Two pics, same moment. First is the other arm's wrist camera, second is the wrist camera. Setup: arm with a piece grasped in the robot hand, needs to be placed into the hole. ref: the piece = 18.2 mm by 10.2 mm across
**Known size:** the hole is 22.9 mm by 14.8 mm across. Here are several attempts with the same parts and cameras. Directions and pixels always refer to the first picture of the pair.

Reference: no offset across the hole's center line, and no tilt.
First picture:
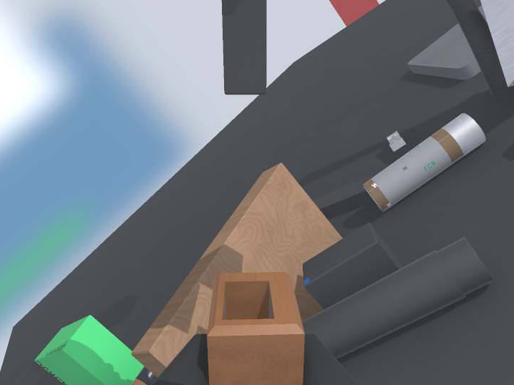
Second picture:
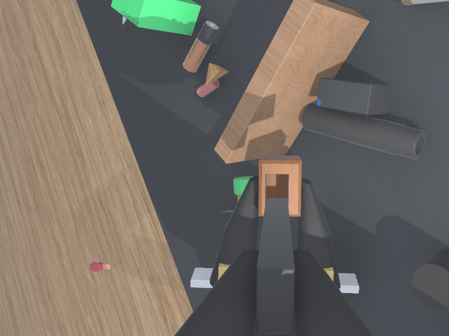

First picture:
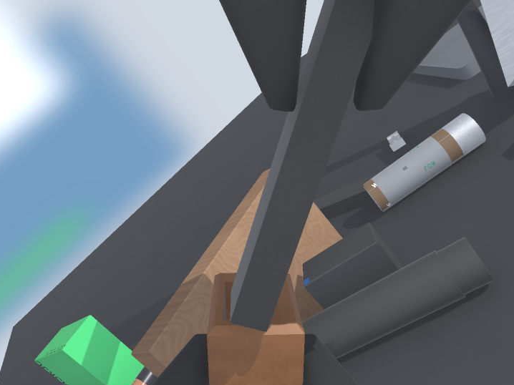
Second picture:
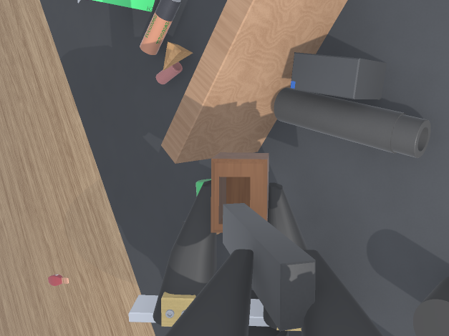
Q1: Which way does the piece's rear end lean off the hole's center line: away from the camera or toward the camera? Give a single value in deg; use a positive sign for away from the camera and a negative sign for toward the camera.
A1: +2.3

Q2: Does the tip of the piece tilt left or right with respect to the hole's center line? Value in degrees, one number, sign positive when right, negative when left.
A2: -17.5

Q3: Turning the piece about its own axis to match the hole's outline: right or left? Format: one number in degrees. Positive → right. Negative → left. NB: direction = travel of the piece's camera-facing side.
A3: 0.0

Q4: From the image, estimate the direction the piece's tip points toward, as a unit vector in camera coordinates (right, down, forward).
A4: [-0.29, 0.92, 0.26]

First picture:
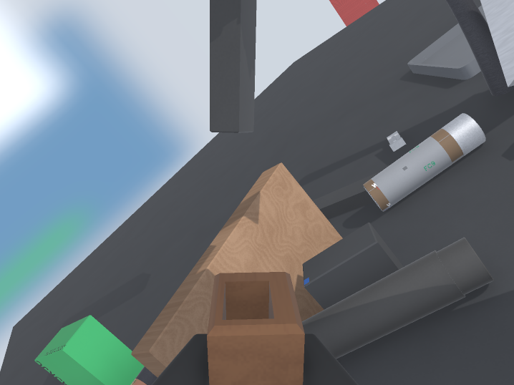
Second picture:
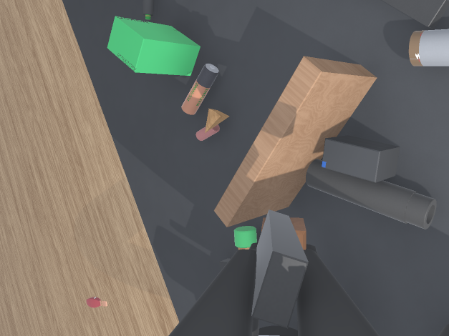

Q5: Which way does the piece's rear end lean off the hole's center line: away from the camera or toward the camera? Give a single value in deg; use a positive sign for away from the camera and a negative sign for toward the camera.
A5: +6.4

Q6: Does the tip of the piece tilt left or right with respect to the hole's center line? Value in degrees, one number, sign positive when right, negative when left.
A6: -1.9

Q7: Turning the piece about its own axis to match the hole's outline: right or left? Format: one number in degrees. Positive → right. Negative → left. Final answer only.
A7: +17.3

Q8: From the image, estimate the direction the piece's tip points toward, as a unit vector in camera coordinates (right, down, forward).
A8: [-0.02, 0.98, 0.21]

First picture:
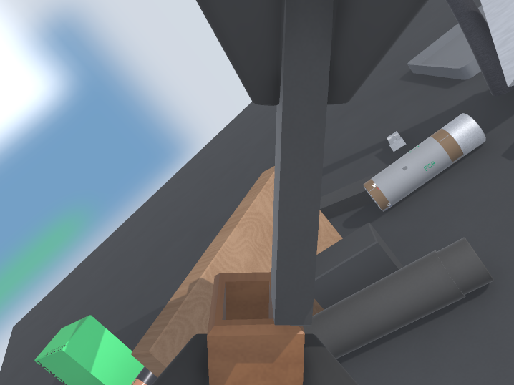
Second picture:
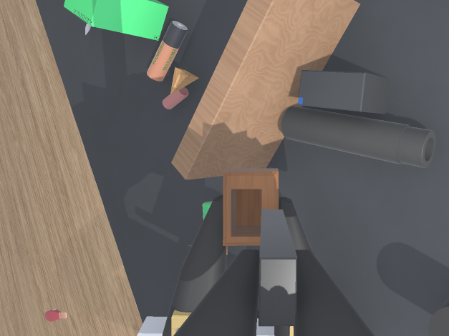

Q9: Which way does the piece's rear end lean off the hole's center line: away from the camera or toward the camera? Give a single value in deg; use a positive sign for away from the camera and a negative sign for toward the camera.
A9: +0.1

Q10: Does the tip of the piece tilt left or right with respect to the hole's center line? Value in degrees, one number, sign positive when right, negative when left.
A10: -1.3

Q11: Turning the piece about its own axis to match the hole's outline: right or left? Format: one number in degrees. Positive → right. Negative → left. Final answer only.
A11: +0.8

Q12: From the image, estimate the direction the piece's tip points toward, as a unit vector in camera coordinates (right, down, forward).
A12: [-0.02, 0.95, 0.32]

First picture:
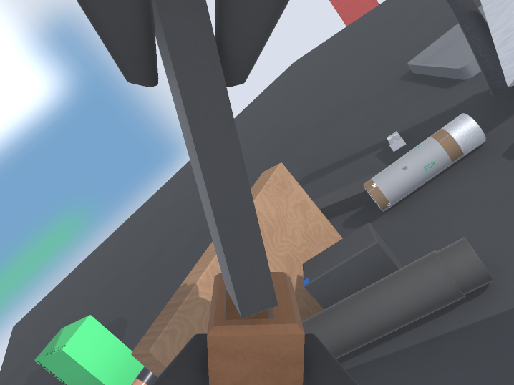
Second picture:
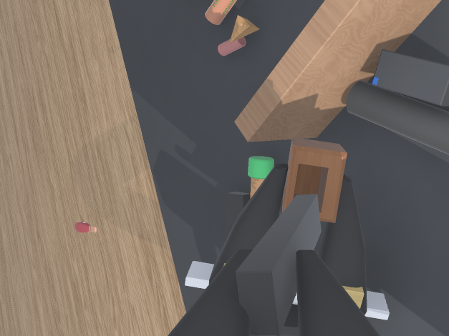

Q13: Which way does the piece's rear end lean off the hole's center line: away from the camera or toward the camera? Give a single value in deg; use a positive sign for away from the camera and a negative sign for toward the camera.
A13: -0.4

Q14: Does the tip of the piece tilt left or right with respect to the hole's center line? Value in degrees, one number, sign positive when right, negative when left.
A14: +12.3

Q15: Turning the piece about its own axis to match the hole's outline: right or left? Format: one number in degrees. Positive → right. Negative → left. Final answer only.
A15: -15.2

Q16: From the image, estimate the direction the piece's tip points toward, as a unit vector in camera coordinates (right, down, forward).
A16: [0.22, 0.92, 0.32]

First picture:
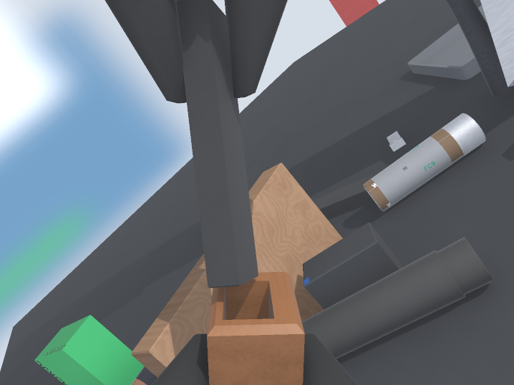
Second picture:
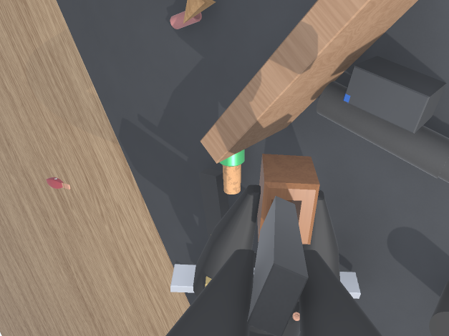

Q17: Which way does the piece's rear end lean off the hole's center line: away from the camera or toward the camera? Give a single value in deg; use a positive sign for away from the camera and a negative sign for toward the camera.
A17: +20.4

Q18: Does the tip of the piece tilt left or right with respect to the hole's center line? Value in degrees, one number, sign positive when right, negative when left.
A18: +5.6

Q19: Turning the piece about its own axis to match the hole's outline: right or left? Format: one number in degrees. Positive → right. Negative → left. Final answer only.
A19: +18.8

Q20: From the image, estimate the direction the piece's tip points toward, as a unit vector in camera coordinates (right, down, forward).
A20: [0.12, 0.99, -0.03]
